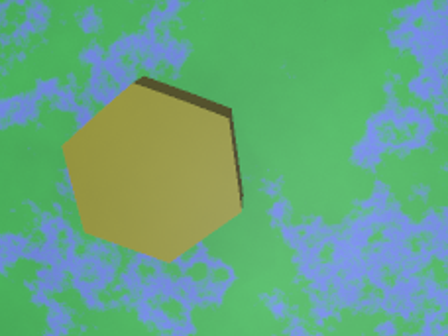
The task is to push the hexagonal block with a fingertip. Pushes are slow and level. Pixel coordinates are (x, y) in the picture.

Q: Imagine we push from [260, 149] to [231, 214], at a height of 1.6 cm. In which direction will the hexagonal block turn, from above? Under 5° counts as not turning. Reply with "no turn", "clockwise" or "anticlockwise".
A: clockwise
